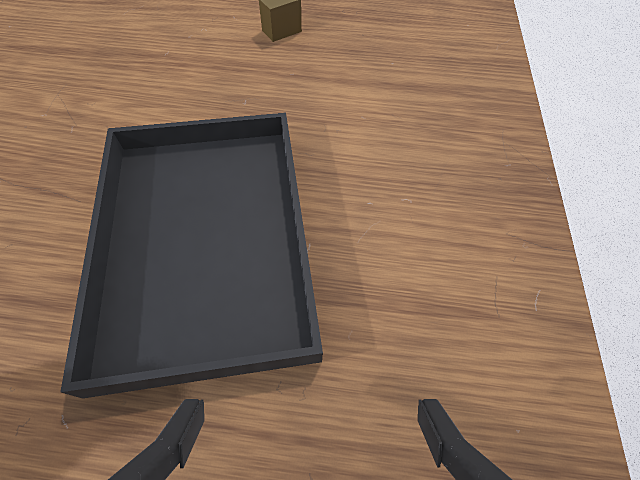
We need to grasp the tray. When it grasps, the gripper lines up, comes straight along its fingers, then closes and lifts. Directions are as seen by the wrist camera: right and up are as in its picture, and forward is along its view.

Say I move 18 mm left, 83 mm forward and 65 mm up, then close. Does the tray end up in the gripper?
Yes.
